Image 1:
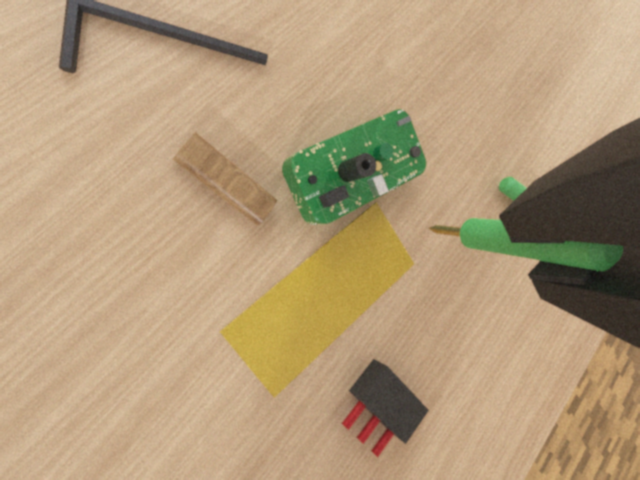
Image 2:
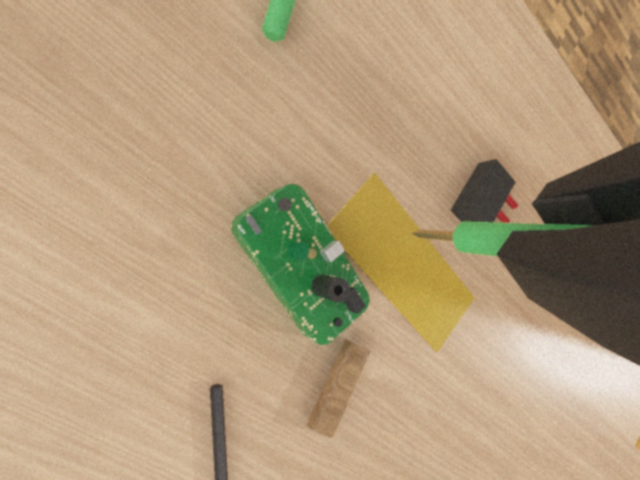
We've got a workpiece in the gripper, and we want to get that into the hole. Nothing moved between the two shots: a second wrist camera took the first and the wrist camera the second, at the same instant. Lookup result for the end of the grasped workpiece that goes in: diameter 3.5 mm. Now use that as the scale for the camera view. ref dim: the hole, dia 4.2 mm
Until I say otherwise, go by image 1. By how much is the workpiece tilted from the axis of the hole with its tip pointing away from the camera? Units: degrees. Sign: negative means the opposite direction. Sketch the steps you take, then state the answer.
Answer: Tip at [428, 228]
50 mm back along its center line: [537, 240]
If it were straight, that would be at [547, 224]
The difference has a component of 11.3 px toward the camera
At about 2.44 px/mm, that's 11.3 / 2.44 = 4.6 mm
Its rear end leans asin(4.6 / 50) = 5° that way, so its tip points away from the camera
Answer: +5
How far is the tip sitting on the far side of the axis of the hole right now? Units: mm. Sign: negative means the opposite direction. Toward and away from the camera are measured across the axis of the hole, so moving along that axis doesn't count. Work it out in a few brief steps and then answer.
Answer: Image 1: tip at [428, 228], hole at [366, 164]
Image 2: tip at [411, 233], hole at [339, 290]
Let g be the gap along the axis, d the offset away from image 1's camera, and s the offset downward in image 1
s ≈ 29.9 mm
In image 1 it looks 16.2 mm out along the axis: 0.54 g + 0.83 d - 0.14 s = 16.2
In image 2 it looks 21.9 mm out along the axis: 0.48 g - 0.51 d + 0.71 s = 21.9
Solving: g = 16.3 mm, d = 14.0 mm
Answer: +14.0
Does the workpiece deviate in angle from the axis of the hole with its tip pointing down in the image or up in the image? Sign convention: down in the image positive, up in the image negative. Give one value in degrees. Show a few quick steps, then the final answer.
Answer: Tip at [428, 228]
50 mm back along its center line: [537, 240]
If it were straight, that would be at [547, 224]
The difference has a component of 14.1 px down in the image
At about 3.53 px/mm, that's 14.1 / 3.53 = 4.0 mm
Its rear end leans asin(4.0 / 50) = 5° that way, so its tip points up in the image
Answer: -5
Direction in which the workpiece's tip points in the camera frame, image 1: [-0.34, -0.10, 0.94]
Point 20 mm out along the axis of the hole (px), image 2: [365, 297]
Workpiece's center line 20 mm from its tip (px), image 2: [452, 236]
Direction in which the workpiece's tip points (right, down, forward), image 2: [-0.51, -0.07, 0.86]
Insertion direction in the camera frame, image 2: [-0.42, -0.01, 0.91]
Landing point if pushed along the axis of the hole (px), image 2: [387, 233]
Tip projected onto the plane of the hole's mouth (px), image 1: [404, 229]
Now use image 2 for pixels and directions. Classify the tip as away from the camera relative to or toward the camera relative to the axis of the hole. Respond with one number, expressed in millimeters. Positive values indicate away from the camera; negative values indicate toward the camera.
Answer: +20.7
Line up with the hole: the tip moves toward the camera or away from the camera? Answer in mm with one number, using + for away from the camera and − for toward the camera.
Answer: -20.7
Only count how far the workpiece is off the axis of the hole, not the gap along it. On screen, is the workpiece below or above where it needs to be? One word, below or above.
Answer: above
